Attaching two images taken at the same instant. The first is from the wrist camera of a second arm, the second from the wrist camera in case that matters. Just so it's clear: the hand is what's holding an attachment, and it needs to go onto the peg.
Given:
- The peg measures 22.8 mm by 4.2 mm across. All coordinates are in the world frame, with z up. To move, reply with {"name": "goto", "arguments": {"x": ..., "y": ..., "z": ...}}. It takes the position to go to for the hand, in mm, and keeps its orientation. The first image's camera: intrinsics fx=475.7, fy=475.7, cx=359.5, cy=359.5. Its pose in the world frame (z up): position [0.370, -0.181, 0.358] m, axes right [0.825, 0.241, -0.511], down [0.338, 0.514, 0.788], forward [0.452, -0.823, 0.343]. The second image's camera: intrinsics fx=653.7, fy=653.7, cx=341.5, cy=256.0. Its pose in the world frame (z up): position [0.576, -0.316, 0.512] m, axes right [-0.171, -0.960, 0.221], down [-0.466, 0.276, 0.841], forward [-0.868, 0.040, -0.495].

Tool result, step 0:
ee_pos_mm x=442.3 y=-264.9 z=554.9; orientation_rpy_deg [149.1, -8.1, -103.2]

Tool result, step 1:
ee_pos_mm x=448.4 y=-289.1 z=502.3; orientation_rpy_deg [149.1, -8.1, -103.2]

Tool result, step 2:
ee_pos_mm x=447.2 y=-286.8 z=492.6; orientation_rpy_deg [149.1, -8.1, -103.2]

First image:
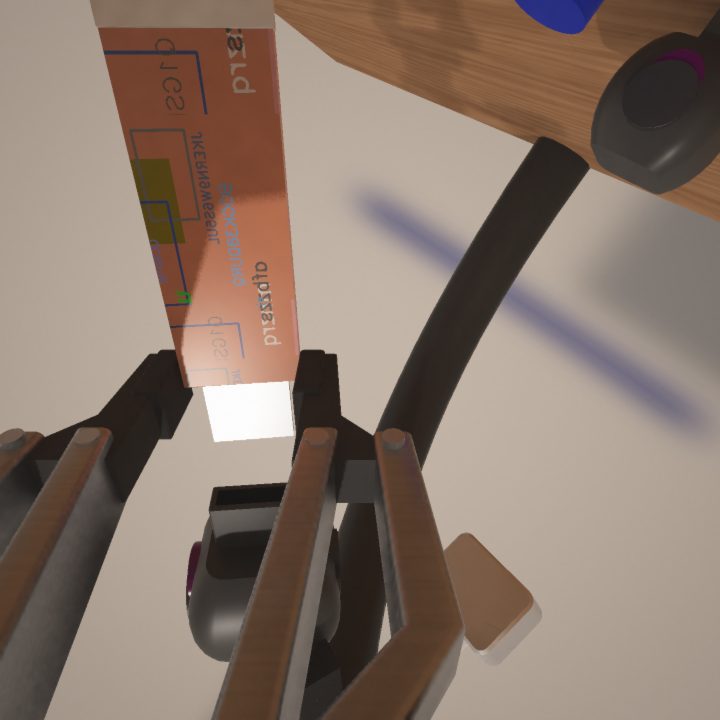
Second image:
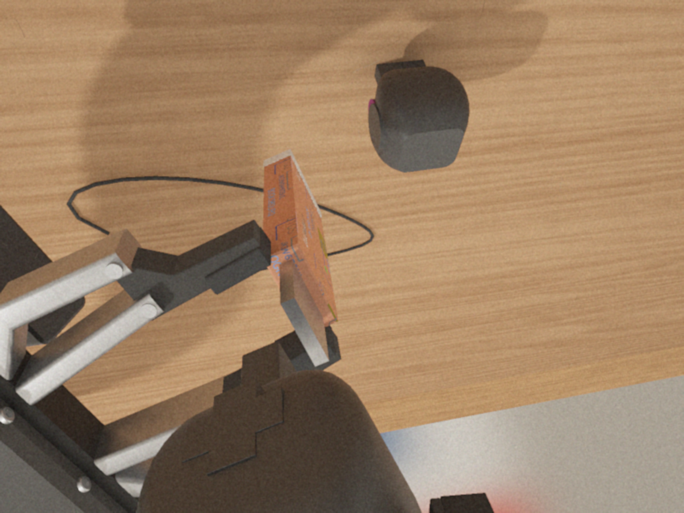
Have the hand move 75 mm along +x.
{"name": "goto", "arguments": {"x": 522.2, "y": -286.8, "z": 492.6}}

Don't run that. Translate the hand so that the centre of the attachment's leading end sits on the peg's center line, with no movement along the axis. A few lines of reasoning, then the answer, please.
Now at x=447.2 y=-286.8 z=492.6
Move by x=1.4 y=-6.5 z=-0.8
x: 447.2 + 1.4 = 448.6
y: -286.8 - 6.5 = -293.3
z: 492.6 - 0.8 = 491.8
Answer: {"name": "goto", "arguments": {"x": 448.6, "y": -293.3, "z": 491.8}}

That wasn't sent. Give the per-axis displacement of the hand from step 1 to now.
x=-1.2 y=2.3 z=-9.7

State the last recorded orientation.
[149.1, -8.1, -103.2]
